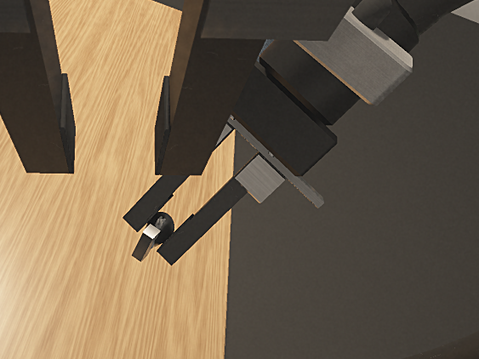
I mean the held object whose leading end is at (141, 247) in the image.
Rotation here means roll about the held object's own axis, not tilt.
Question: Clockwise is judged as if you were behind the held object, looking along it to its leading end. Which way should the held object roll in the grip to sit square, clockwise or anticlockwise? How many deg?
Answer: 13.4° anticlockwise
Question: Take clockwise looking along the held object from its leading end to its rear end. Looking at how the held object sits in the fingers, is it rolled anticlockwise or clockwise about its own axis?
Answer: anticlockwise
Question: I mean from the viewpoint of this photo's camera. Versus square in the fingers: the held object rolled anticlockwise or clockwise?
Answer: anticlockwise
